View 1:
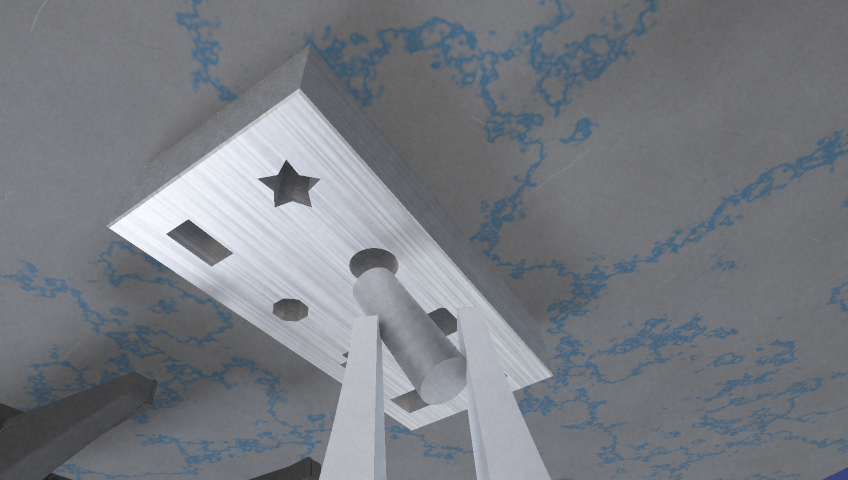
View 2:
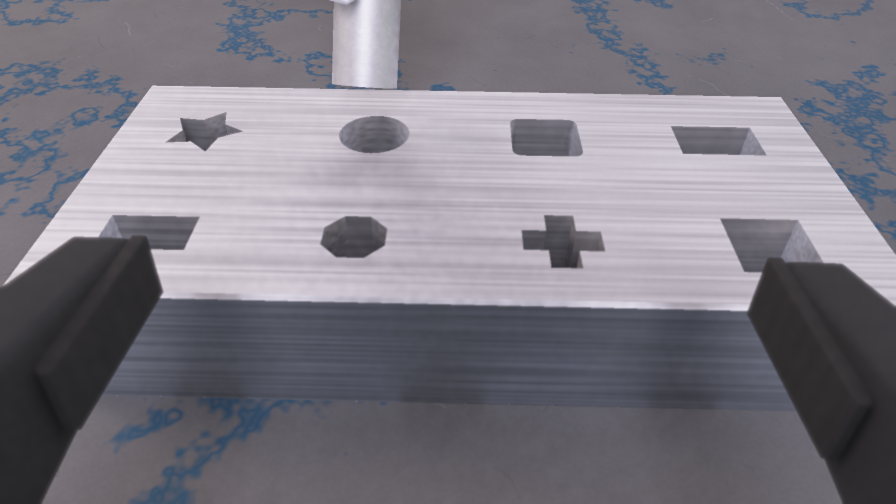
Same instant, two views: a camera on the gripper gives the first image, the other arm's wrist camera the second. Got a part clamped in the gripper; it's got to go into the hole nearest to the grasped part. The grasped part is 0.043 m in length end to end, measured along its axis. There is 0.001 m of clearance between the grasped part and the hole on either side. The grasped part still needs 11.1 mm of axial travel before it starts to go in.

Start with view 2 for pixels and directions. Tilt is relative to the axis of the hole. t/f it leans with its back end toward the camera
false
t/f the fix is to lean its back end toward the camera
true
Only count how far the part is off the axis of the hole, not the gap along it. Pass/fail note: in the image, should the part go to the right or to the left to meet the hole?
To the right
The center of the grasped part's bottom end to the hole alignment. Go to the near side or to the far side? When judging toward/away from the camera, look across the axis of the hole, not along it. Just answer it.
Near side
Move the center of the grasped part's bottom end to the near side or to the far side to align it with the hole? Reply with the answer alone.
Near side
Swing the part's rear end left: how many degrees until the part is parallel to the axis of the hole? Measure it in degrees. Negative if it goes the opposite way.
+7
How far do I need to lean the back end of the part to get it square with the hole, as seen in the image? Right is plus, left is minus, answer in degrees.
-7°
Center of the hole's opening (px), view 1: (373, 266)
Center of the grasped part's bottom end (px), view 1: (374, 287)
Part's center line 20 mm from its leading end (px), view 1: (403, 325)
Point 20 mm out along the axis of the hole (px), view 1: (374, 314)
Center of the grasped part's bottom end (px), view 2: (364, 86)
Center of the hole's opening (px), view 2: (374, 133)
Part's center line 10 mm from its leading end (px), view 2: (366, 37)
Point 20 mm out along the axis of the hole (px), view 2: (367, 49)
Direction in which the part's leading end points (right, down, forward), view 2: [-0.07, 0.96, 0.27]
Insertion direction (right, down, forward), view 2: [-0.01, 0.75, 0.67]
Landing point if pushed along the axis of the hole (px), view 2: (368, 130)
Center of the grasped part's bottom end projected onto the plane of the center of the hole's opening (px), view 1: (374, 261)
